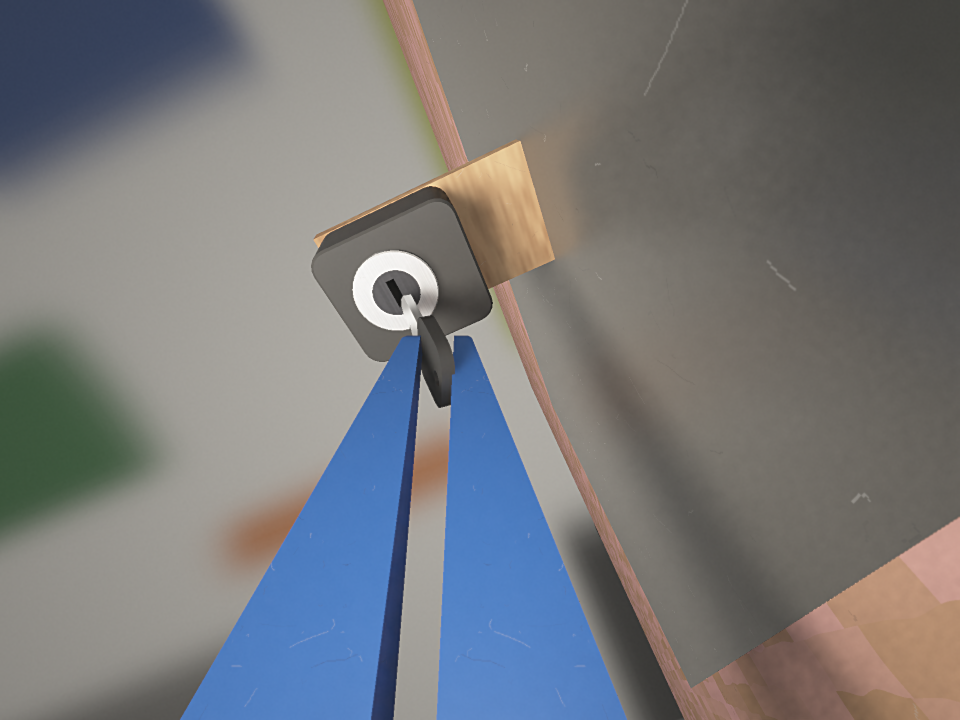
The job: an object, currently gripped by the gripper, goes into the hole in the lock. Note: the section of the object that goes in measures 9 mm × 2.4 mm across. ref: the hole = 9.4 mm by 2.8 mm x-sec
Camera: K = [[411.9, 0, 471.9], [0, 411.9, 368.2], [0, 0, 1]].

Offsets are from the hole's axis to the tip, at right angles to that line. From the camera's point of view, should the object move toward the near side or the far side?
Toward the near side.
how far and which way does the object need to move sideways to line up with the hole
3 mm left
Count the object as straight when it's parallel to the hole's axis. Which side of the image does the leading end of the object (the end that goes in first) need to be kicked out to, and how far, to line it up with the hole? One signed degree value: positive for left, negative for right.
-13.9°
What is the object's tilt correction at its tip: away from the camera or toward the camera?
The tip needs 8.8° away from the camera.
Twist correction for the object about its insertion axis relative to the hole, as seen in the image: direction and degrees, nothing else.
counterclockwise 22.7°
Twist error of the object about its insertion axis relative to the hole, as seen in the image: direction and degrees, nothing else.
clockwise 22.7°
